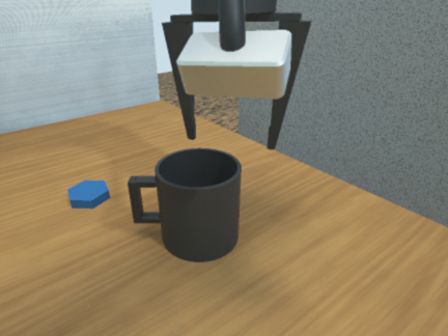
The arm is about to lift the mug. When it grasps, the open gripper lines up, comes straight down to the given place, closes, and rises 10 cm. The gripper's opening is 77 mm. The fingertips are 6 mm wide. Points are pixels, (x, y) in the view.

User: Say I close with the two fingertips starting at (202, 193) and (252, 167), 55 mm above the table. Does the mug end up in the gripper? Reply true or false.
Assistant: true
